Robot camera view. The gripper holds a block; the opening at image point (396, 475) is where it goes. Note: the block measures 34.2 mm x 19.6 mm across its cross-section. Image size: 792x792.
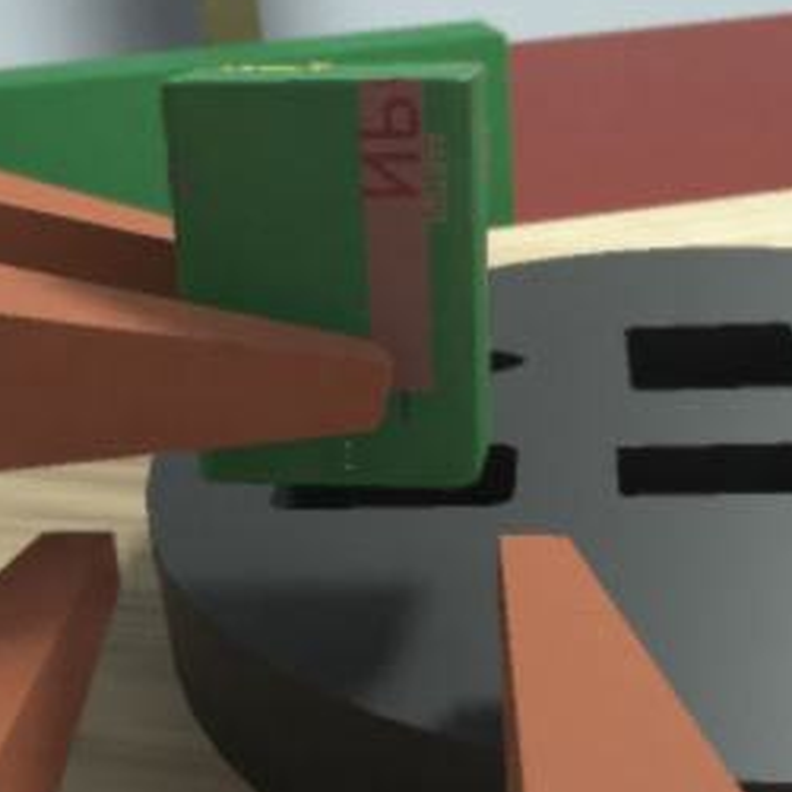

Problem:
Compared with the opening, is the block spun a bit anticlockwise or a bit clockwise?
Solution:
clockwise
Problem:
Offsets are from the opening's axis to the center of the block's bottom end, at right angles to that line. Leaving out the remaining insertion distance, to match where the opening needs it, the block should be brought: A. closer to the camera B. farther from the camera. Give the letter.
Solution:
B
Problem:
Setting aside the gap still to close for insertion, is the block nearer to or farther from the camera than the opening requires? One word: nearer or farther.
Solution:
nearer
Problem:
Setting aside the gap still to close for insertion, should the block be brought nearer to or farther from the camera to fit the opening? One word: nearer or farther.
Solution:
farther
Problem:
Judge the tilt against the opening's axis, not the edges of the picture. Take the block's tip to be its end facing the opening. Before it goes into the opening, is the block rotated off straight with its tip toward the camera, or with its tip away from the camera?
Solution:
It's rotated with its tip toward the camera.
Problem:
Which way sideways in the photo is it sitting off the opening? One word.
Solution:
left
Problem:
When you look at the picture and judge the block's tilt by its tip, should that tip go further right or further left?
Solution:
The tip should go further right.
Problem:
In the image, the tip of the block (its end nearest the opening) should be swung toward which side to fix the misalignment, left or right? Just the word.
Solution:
right
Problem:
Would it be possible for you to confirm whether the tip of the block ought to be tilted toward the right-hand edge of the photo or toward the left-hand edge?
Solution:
It ought to be tilted toward the right-hand edge.
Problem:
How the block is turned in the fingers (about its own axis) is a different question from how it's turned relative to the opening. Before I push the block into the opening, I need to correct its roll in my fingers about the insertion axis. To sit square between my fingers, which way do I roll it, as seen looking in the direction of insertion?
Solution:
Counterclockwise
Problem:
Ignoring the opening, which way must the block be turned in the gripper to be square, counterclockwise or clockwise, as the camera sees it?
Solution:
It must be turned counterclockwise in the gripper.
